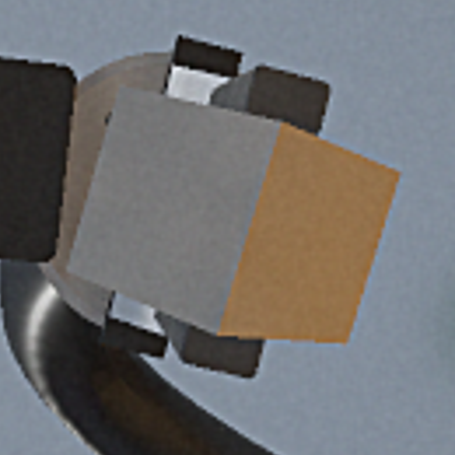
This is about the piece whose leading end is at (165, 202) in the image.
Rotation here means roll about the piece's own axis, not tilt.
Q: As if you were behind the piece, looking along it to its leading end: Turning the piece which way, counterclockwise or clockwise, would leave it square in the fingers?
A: Clockwise
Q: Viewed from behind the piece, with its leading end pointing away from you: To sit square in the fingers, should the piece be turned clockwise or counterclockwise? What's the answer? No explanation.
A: Clockwise
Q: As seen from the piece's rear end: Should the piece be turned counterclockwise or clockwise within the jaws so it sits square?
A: Clockwise
